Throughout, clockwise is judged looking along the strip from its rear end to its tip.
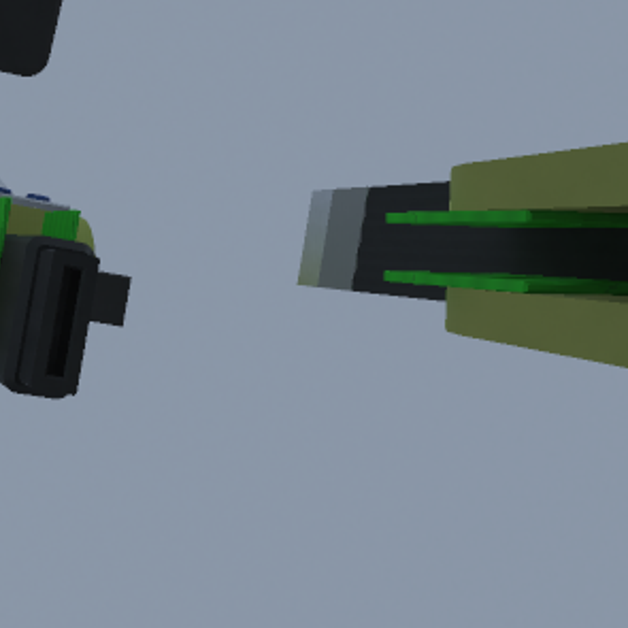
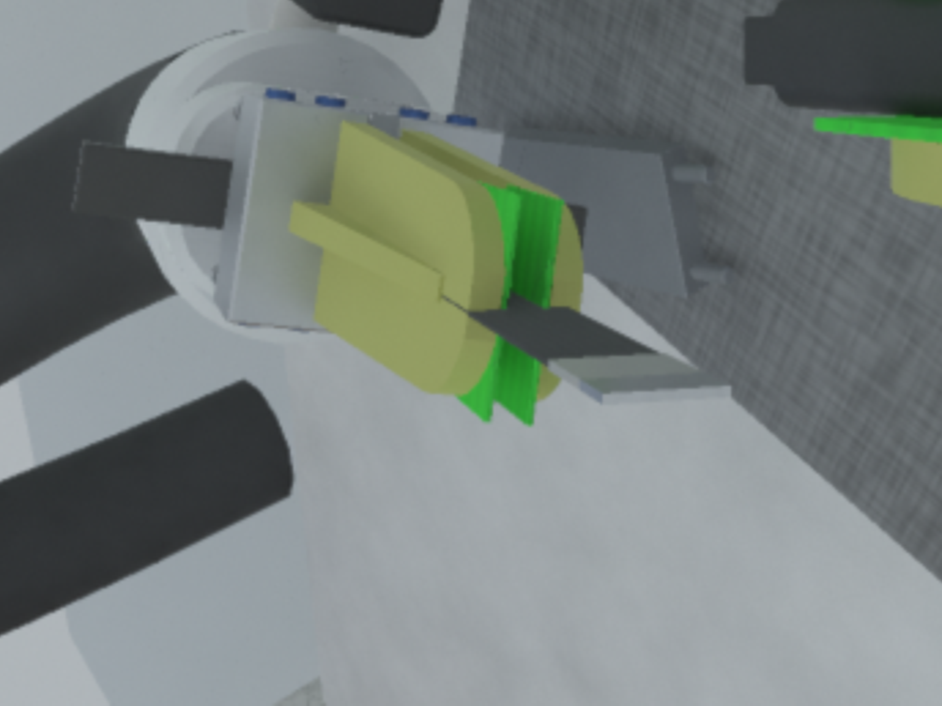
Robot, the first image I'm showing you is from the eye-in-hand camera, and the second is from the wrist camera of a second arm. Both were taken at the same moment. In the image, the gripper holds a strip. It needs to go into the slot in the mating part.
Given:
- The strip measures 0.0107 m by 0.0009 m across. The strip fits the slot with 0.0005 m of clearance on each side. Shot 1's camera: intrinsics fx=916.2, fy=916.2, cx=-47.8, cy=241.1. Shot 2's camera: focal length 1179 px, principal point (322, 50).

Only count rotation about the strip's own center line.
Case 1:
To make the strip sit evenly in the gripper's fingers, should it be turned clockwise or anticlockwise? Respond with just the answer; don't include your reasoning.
Anticlockwise
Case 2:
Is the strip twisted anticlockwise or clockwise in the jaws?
Clockwise
